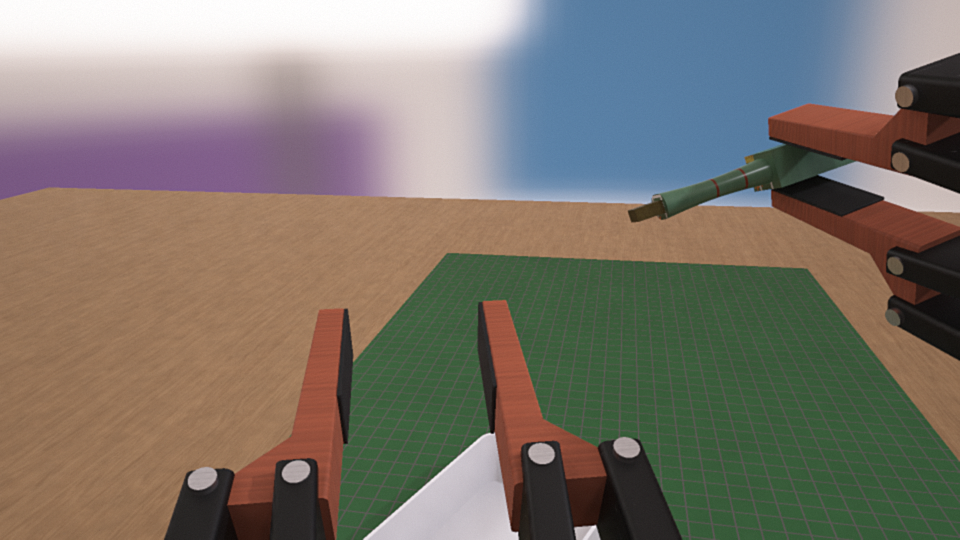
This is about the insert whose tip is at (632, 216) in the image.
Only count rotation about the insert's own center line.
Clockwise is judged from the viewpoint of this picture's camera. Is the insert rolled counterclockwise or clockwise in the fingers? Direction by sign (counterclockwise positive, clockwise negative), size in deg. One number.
23.1
